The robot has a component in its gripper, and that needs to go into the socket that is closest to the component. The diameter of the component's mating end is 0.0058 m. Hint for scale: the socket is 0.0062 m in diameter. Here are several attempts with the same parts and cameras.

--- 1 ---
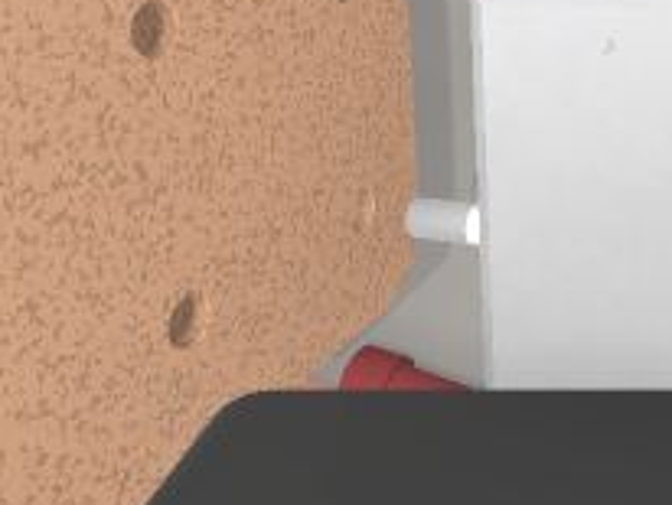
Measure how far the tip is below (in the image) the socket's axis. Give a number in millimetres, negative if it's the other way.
0

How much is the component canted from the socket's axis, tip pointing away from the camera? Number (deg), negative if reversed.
0

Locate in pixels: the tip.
(415, 216)

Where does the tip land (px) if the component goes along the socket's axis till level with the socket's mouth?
(361, 210)

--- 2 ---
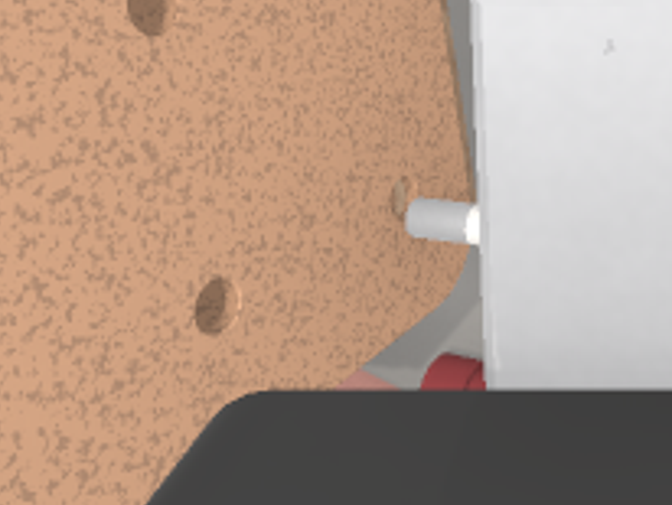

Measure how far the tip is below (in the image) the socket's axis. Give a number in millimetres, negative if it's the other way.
+3

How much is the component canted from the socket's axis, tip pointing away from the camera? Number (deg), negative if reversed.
-7

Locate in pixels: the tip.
(415, 216)

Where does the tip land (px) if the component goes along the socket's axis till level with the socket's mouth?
(410, 216)

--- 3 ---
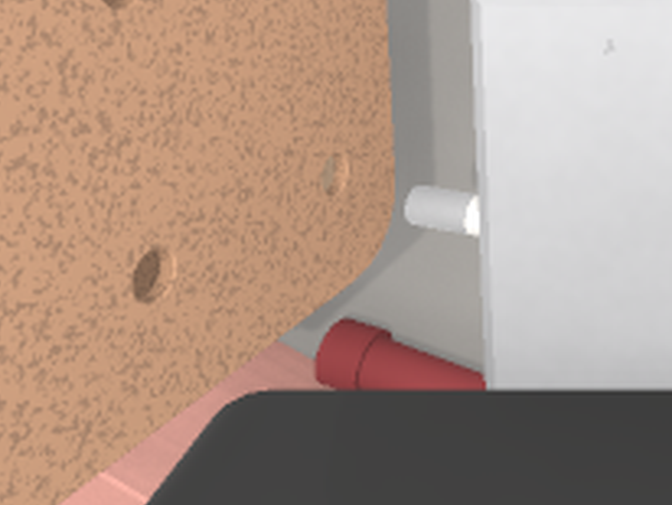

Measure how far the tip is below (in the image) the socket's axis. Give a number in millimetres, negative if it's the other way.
+3

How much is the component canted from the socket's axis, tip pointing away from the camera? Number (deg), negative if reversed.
-1

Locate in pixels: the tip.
(414, 204)

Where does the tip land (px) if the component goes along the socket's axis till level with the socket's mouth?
(337, 193)

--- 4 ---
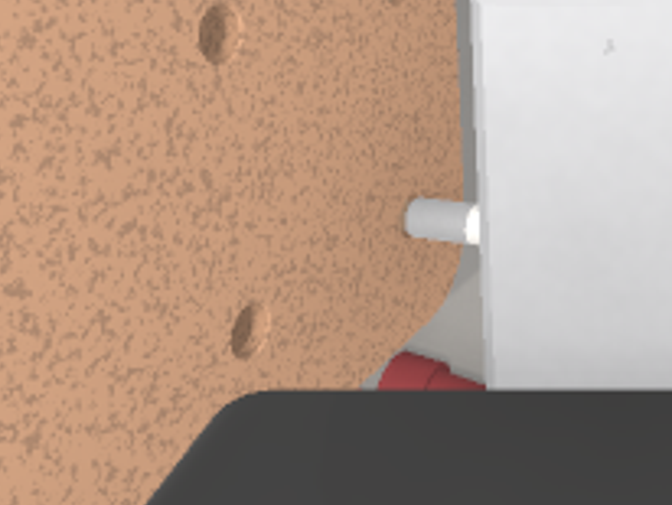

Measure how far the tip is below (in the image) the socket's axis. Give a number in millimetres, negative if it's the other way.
0

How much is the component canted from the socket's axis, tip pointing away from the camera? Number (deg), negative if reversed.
0

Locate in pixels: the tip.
(415, 216)

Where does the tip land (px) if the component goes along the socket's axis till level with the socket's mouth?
(411, 216)

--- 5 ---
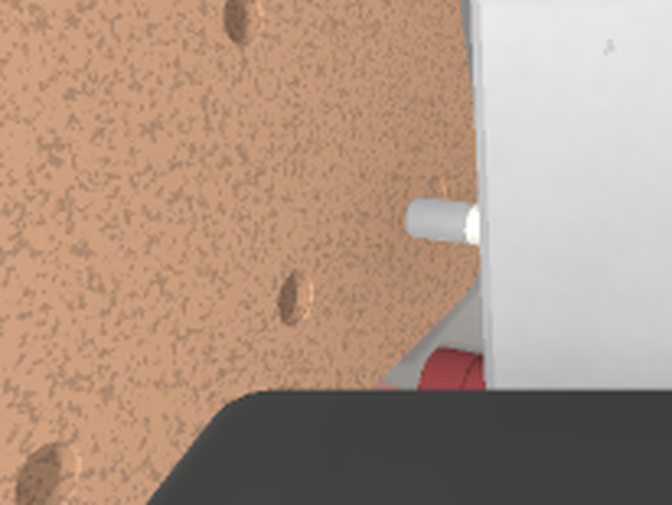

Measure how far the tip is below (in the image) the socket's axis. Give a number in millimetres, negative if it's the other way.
+3

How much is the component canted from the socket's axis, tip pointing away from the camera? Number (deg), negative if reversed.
-1

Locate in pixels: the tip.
(415, 216)

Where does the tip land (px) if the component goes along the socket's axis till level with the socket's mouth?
(411, 216)

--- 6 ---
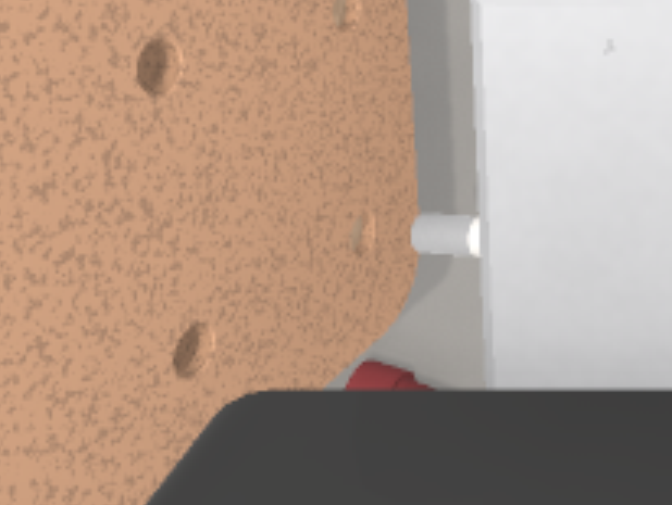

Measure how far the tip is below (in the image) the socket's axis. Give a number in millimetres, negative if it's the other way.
-1

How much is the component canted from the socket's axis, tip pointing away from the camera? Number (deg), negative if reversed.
+4

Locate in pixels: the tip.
(421, 232)

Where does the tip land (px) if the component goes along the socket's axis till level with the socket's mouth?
(364, 225)

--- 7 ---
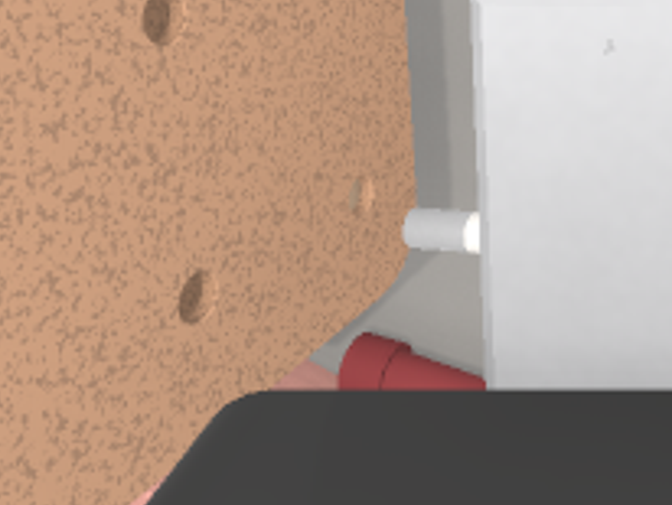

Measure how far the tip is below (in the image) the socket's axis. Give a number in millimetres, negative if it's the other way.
+4

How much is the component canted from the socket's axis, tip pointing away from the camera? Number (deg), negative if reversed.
-1

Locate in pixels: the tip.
(412, 227)

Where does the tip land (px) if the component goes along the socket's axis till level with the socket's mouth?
(337, 218)

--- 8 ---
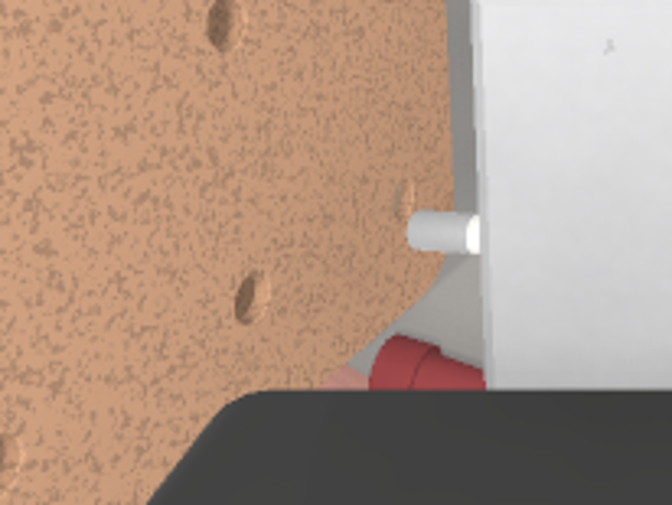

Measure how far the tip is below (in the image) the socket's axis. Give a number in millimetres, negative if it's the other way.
+4

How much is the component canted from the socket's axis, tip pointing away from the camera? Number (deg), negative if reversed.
+1

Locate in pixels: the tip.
(416, 229)

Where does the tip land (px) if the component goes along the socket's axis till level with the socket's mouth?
(374, 224)
